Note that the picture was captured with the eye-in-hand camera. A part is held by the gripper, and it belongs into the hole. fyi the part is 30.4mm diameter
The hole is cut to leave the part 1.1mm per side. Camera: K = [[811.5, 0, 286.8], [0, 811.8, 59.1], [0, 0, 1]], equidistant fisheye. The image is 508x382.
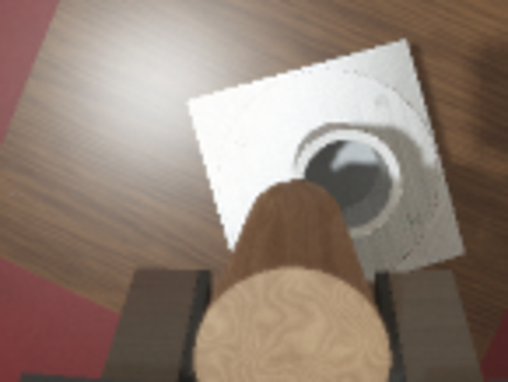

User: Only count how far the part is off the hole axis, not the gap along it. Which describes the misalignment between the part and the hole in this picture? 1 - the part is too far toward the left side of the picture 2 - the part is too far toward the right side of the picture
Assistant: 1

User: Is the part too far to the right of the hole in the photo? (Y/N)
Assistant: N

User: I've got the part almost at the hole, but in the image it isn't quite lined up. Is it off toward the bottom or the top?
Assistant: bottom

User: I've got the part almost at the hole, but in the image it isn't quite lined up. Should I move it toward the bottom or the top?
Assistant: top

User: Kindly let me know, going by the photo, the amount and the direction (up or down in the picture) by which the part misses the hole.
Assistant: Down, 9 mm
